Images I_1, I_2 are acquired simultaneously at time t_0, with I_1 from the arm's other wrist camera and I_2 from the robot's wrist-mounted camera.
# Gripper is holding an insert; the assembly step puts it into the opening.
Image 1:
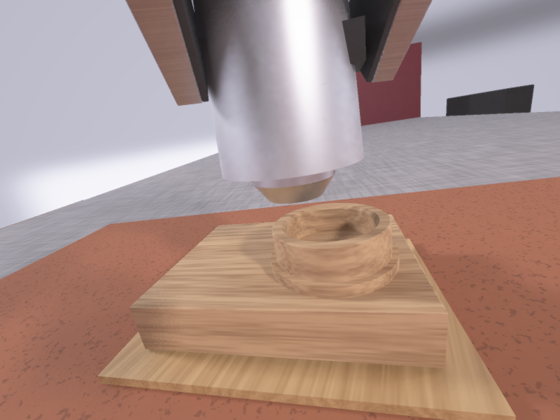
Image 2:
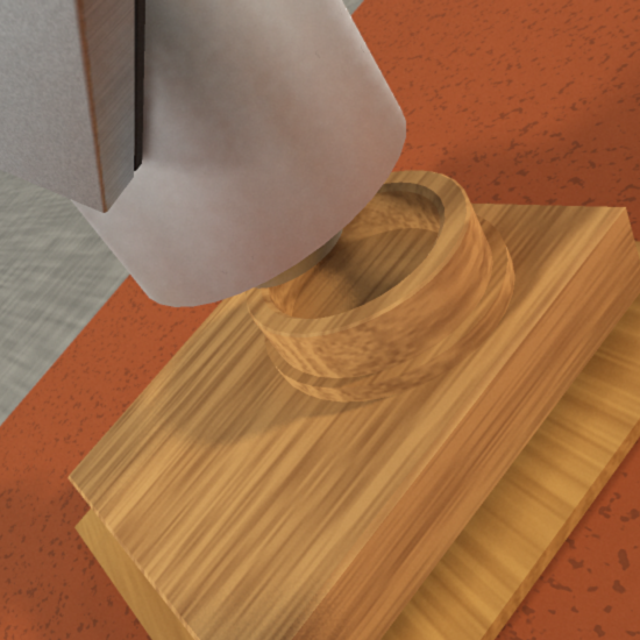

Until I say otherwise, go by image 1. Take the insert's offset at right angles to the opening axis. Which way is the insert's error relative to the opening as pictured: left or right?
Left
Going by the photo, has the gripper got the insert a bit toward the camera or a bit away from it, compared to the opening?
A bit toward the camera, 1 mm.
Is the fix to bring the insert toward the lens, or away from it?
Away from the lens, 1 mm.
